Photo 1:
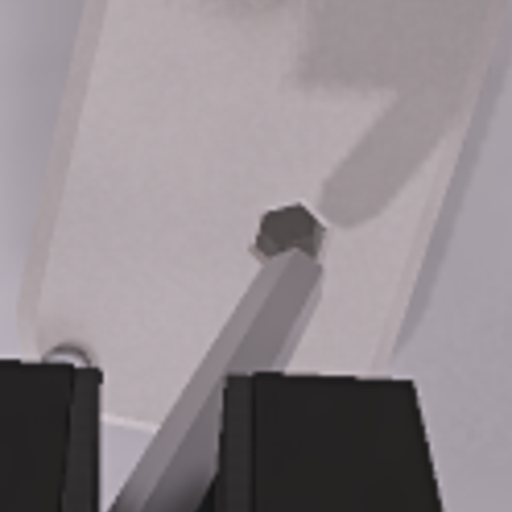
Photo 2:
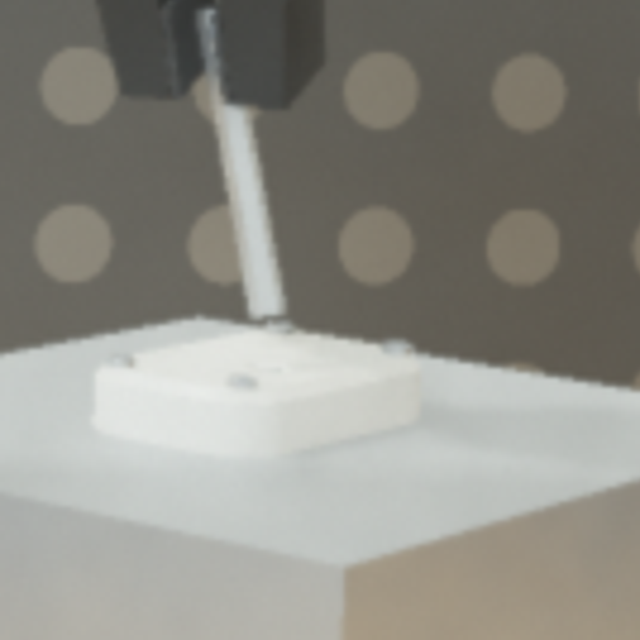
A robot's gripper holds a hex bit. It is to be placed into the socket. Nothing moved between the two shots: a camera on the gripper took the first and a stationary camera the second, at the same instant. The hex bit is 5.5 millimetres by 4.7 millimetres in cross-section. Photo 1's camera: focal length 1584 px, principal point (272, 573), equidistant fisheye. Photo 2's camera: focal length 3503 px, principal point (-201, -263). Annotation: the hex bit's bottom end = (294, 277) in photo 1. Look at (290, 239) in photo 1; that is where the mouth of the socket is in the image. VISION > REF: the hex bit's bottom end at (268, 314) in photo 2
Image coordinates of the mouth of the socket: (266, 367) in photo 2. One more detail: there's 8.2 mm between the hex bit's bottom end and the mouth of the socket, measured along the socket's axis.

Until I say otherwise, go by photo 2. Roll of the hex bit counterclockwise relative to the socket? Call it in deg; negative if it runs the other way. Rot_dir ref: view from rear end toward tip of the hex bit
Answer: +11
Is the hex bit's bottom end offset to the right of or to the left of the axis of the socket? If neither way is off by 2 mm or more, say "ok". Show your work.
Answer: Tip at (268, 314), socket at (266, 367)
Gap along the axis ≈ 8.2 mm
Pushed straight in, it lands at (266, 367)
Its miss has a component of 0.4 px left
Scale that way ≈ 6.49 px/mm
Offset = 0.4 / 6.49 = 0.1 mm
=> ok
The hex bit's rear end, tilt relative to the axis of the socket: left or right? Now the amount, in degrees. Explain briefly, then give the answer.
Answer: Tip at (268, 314)
30 mm back along its center line: (233, 123)
If it were straight, that would be at (275, 122)
The difference has a component of 41.3 px left
At about 6.46 px/mm, that's 41.3 / 6.46 = 6.4 mm
Its rear end leans asin(6.4 / 30) = 12° that way, so its tip points right
=> 12° left
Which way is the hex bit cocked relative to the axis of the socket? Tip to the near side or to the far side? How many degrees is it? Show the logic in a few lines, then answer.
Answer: If it were straight, the hex bit would be seen about 81° from end-on
It's seen about 88° from end-on
Its rear end leans 88 - 81 = 7° to the far side, so its tip points to the near side
=> 7° to the near side
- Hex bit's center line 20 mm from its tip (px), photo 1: (239, 374)
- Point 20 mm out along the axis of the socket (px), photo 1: (303, 338)
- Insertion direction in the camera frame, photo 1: [-0.04, -0.56, 0.83]
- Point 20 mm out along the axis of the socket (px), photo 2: (271, 238)
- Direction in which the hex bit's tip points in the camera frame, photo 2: [0.16, 0.98, -0.15]
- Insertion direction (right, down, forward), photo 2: [-0.03, 1.00, 0.01]
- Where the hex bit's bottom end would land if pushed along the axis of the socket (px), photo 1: (290, 240)
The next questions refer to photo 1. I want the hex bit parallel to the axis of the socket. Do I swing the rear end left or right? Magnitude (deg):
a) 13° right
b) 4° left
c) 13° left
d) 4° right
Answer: a
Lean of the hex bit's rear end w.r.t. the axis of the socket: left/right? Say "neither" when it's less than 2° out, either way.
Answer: Left
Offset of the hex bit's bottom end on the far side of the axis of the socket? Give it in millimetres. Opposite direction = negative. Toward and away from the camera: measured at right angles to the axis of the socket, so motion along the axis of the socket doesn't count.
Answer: +0.1
